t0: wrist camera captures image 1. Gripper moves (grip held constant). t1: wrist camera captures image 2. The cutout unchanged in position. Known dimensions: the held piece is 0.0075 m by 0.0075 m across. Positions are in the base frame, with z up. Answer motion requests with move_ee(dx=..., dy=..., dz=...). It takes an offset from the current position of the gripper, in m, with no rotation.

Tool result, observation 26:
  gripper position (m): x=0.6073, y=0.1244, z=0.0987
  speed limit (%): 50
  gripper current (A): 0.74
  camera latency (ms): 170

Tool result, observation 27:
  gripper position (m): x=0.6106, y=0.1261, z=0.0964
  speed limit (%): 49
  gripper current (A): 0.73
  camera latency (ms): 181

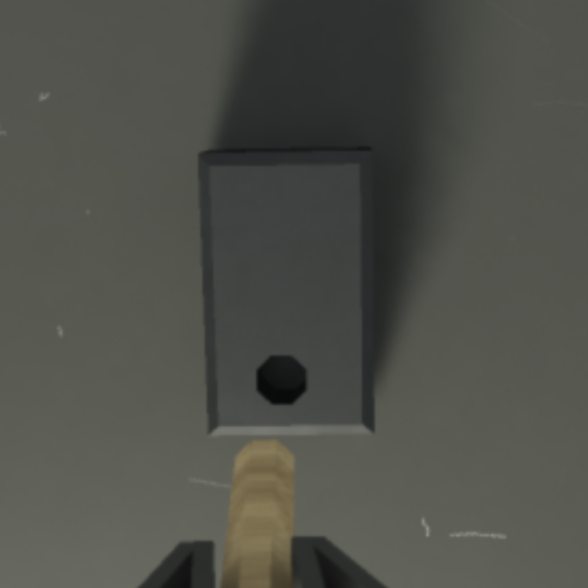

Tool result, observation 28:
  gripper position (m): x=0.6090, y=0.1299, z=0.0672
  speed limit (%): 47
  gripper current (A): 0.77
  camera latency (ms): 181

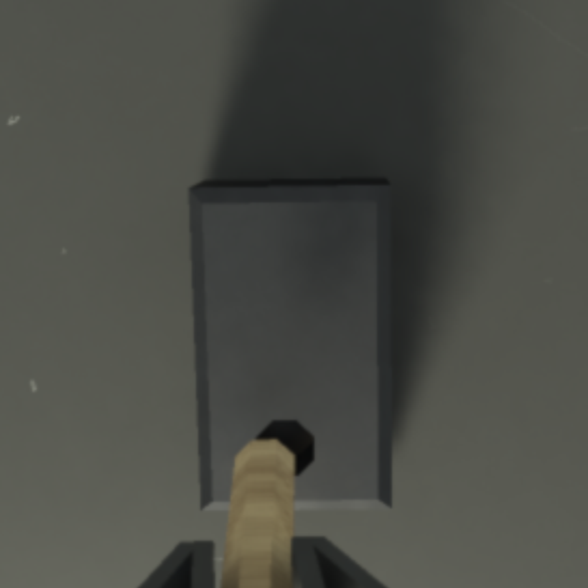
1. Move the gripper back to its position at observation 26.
move_ee(dx=-0.0017, dy=-0.0055, dz=0.0315)
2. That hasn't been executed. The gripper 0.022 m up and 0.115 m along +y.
move_ee(dx=0.0000, dy=0.1150, dz=0.0220)
